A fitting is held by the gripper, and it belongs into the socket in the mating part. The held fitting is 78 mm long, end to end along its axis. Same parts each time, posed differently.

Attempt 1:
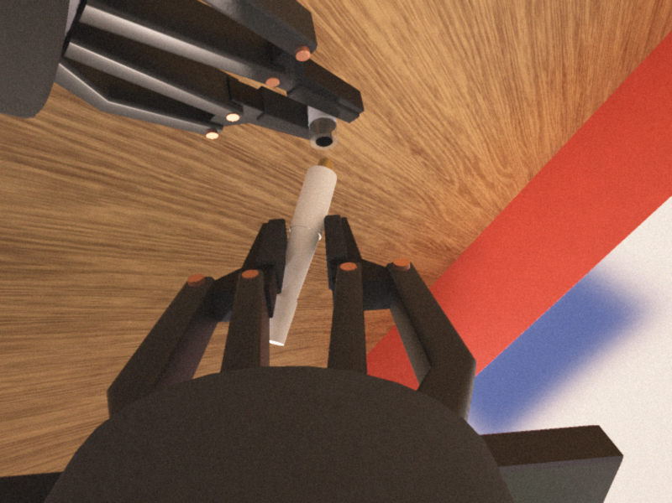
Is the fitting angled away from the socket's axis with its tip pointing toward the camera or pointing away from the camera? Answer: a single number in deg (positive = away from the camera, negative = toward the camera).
+6

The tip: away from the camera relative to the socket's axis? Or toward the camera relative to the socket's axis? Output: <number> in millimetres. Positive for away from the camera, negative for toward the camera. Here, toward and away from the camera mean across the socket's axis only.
+4.5

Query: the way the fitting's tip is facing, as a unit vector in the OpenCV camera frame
[0.22, -0.90, 0.38]

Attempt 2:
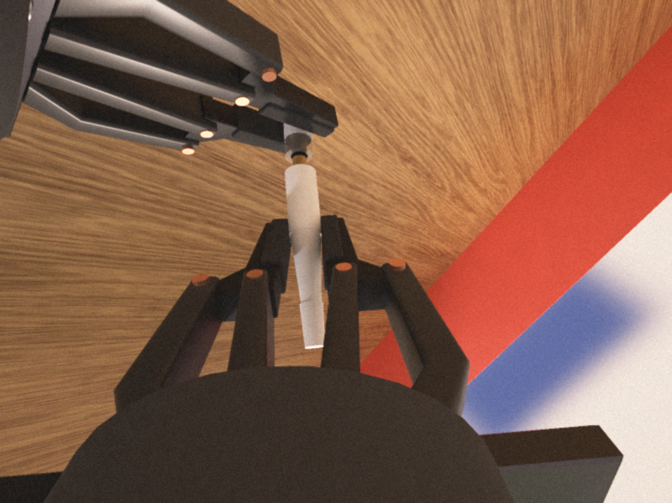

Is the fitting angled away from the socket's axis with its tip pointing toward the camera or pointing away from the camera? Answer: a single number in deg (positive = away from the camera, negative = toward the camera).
+2

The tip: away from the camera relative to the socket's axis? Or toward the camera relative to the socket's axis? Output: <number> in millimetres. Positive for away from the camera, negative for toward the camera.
-1.8

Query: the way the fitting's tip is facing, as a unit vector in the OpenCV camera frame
[-0.11, -0.94, 0.33]

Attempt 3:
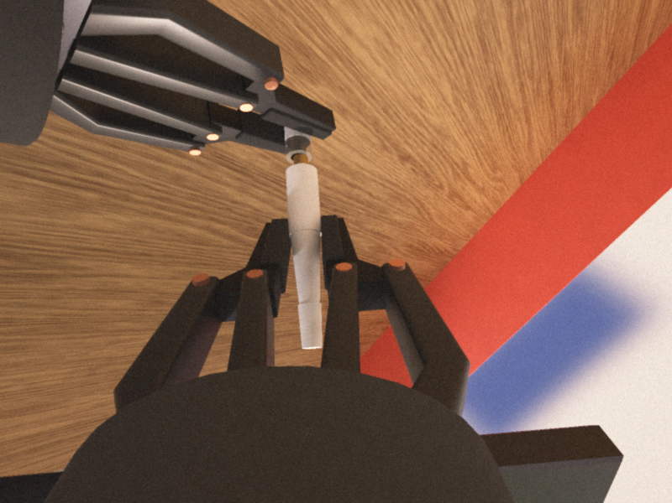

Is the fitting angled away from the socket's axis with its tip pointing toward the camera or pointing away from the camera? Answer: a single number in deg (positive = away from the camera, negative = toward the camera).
0

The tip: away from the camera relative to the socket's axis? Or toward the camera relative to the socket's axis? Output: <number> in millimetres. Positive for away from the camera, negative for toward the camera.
-12.2

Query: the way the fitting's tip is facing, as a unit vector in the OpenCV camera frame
[-0.08, -0.95, 0.30]

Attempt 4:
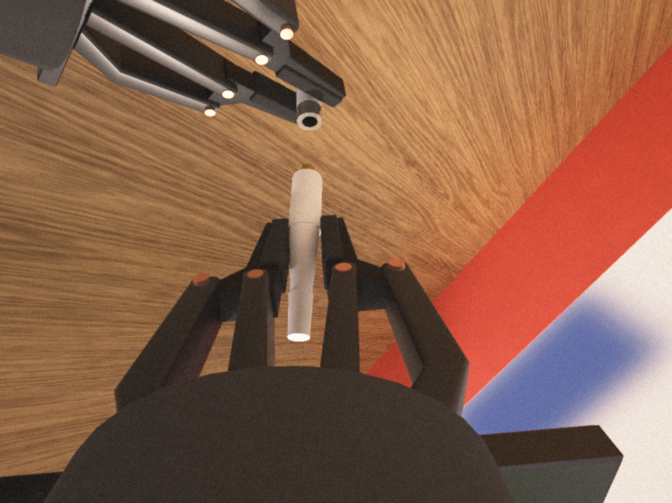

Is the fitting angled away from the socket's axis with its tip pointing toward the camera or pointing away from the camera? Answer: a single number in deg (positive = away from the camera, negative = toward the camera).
+12

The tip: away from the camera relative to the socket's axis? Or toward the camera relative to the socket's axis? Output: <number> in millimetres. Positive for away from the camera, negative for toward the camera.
-0.6

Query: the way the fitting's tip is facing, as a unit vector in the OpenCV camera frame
[0.00, -0.83, 0.55]
